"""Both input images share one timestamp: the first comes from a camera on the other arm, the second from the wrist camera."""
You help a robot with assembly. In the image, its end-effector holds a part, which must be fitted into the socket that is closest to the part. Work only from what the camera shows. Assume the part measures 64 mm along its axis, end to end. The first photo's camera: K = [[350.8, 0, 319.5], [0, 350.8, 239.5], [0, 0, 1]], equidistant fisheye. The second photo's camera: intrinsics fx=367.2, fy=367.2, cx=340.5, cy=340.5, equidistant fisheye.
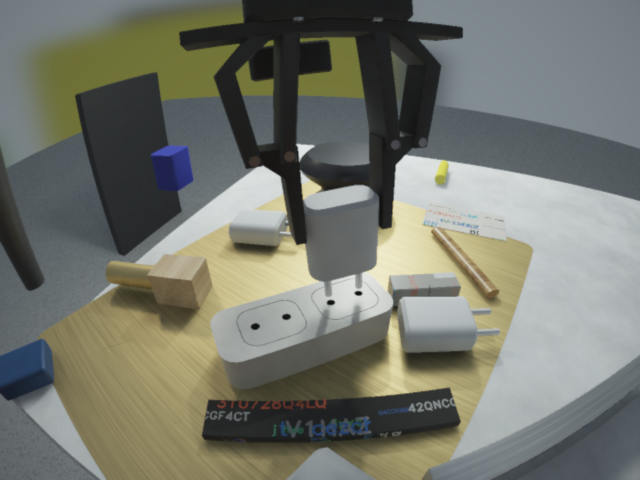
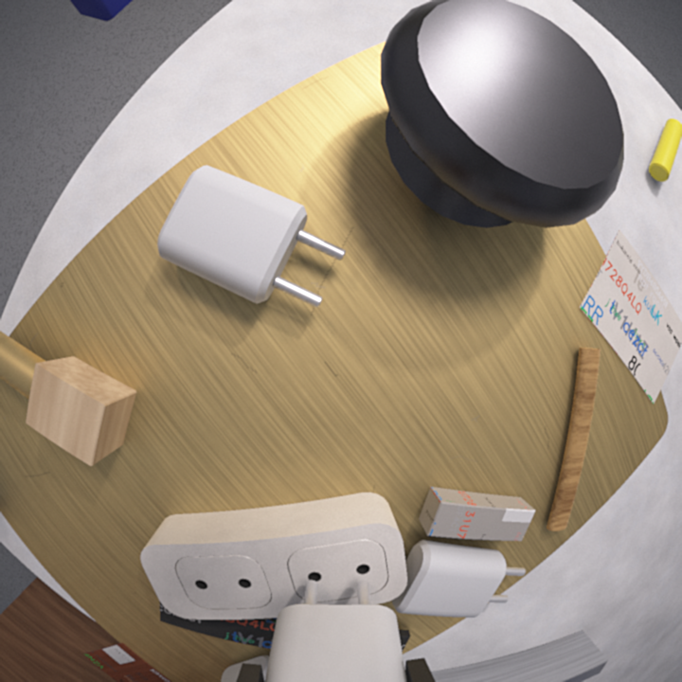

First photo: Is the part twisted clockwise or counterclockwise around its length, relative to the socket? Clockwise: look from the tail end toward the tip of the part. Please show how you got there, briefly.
Across its tip, its midline runs from (325, 295) to (362, 286)
Matched to the socket, that would run from (326, 297) to (360, 284)
So it's rolled about 9° clockwise
Final answer: Clockwise
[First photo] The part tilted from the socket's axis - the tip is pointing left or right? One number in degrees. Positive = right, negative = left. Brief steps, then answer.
Tip at (343, 291)
50 mm back along its center line: (340, 221)
If it were straight, that would be at (345, 217)
The difference has a component of 4.7 px left
At about 1.95 px/mm, that's 4.7 / 1.95 = 2.4 mm
Its tail end leans asin(2.4 / 50) = 3° that way, so its tip points right
Final answer: 3
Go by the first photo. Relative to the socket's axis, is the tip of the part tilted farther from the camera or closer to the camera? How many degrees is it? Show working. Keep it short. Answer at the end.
Tip at (343, 291)
50 mm back along its center line: (340, 221)
If it were straight, that would be at (345, 217)
The difference has a component of 3.5 px closer to the camera
At about 0.95 px/mm, that's 3.5 / 0.95 = 3.7 mm
Its tail end leans asin(3.7 / 50) = 4° that way, so its tip points farther from the camera
Final answer: Farther, 4°
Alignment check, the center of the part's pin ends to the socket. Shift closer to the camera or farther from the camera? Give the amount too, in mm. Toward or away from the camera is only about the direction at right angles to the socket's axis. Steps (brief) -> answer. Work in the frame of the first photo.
The first photo: tip at (343, 291), socket at (344, 297)
The second photo: tip at (337, 583), socket at (338, 573)
Let g be the gap along the axis, d the offset away from the first photo's camera, and s the offset to the right in the first photo
s ≈ -0.7 mm
In the first photo it looks 4.1 mm out along the axis: 0.74 g + 0.67 d = 4.1
In the second photo it looks 4.1 mm out along the axis: 0.64 g - 0.7 d + 0.31 s = 4.1
Solving: g = 6.1 mm, d = -0.6 mm
Final answer: Farther, 0.6 mm
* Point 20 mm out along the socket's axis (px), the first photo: (345, 271)
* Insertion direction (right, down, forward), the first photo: [0.02, 0.84, 0.54]
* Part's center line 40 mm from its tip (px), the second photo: (336, 668)
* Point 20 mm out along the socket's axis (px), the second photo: (342, 607)
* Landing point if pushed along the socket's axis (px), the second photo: (336, 574)
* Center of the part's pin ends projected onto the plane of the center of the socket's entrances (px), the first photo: (343, 298)
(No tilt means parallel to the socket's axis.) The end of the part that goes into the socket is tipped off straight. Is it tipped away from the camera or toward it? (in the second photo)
toward
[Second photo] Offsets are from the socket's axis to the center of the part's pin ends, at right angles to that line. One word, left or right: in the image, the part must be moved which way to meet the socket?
right
